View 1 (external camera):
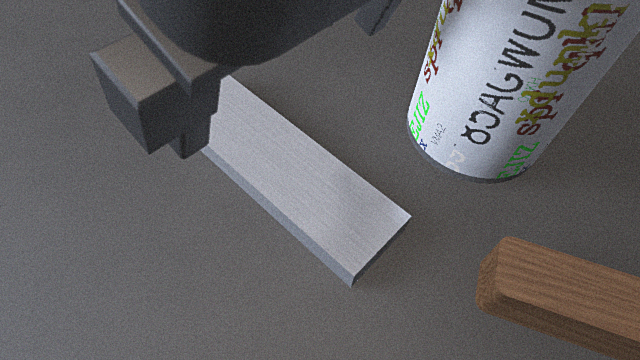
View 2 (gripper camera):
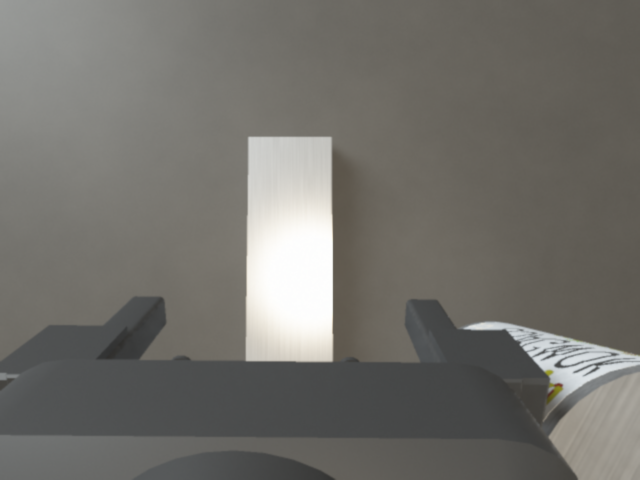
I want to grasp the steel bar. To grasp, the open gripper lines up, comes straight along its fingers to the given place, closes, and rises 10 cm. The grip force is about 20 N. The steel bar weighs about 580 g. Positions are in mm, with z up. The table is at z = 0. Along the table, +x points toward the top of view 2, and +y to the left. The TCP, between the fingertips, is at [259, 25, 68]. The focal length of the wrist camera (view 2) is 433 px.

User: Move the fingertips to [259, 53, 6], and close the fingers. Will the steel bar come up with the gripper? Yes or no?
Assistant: No

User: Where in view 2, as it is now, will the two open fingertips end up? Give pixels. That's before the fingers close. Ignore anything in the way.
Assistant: [152, 298] and [319, 300]
